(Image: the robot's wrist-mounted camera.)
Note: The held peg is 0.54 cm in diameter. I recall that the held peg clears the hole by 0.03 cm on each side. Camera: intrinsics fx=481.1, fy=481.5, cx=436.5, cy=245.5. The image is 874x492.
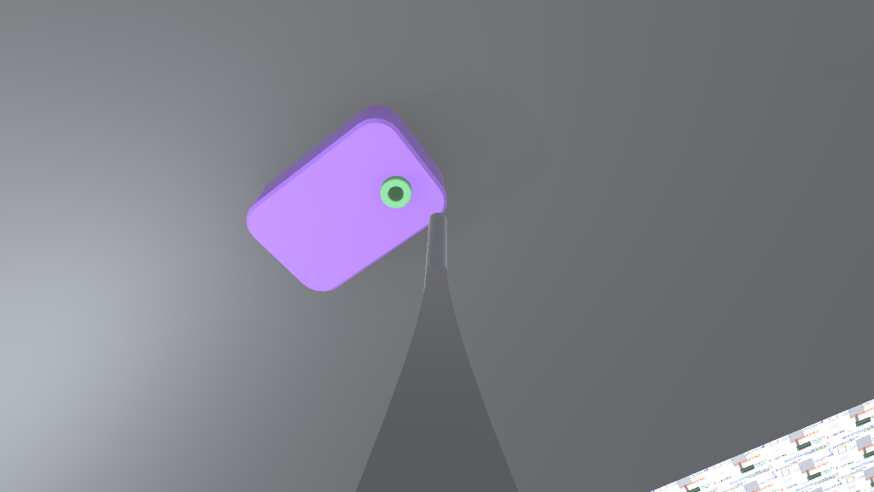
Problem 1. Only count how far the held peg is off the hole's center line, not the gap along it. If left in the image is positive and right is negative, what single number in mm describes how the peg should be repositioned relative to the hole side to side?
+13 mm

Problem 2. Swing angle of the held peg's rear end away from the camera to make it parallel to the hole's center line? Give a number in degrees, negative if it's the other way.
-2.5

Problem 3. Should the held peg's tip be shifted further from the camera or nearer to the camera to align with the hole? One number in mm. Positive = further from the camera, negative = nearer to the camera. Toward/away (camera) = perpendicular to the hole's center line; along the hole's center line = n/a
7

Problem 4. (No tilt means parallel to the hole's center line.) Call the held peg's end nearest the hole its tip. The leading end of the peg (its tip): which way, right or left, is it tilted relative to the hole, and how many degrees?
Right, 5.3°
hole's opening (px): (396, 194)
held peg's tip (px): (438, 220)
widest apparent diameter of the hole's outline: 16 px
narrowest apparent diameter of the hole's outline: 15 px
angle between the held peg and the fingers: 4.3 degrees
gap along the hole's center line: 39 mm
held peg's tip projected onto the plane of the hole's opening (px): (430, 174)
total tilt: 5.9 degrees
